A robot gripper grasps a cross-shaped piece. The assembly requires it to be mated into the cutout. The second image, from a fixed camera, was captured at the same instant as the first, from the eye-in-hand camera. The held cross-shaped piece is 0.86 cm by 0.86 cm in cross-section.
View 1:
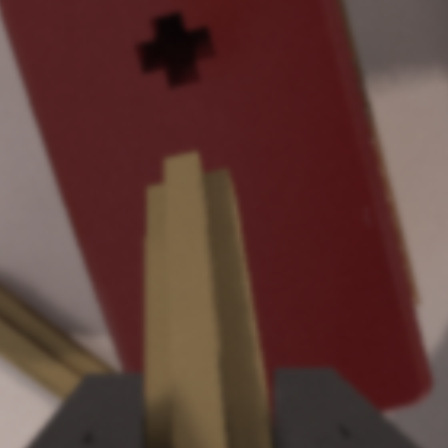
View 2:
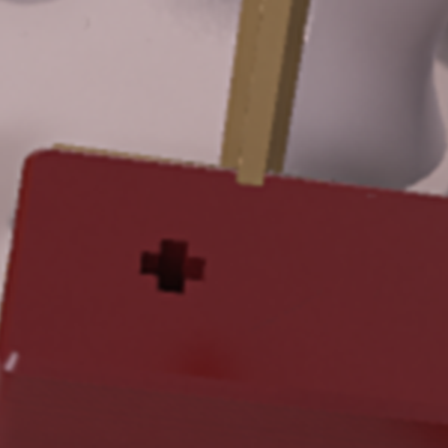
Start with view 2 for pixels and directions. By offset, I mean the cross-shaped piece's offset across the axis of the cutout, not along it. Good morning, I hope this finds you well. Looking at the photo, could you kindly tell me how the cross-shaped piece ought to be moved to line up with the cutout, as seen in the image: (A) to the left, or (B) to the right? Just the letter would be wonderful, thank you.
A
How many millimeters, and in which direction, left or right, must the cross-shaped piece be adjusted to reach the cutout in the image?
7.8 mm, left
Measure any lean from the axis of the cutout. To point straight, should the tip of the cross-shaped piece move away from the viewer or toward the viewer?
away
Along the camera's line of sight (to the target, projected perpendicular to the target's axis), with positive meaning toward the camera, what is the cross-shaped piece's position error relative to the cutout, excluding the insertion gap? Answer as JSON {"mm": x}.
{"mm": -1.5}
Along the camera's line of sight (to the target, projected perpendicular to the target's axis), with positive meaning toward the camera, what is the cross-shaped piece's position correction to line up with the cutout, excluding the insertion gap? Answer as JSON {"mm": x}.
{"mm": 1.5}
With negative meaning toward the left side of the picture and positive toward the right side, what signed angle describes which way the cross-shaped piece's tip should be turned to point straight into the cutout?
-2.6°
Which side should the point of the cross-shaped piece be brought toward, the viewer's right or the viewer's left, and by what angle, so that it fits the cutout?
The viewer's left, 2.6°
